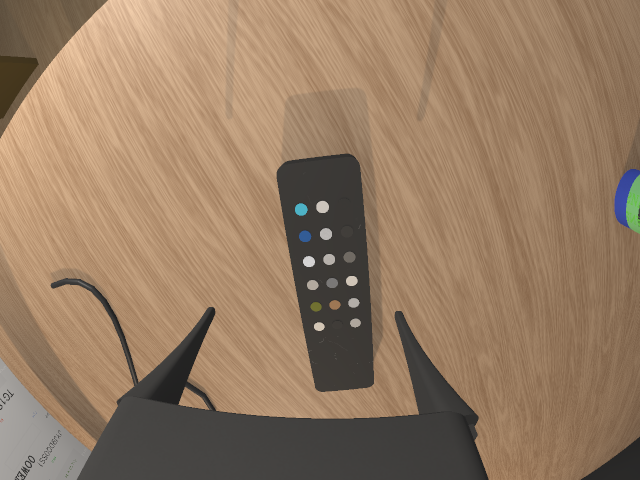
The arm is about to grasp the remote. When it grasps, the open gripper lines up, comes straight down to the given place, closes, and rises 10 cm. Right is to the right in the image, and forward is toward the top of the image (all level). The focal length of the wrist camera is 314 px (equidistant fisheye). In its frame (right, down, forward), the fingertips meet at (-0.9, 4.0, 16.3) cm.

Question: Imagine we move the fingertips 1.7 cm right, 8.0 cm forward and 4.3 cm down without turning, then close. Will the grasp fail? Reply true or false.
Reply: true

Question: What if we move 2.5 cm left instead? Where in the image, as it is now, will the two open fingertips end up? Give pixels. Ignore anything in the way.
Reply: (175, 307) and (349, 315)

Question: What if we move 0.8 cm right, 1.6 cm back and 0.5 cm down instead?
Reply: (234, 328) and (403, 331)
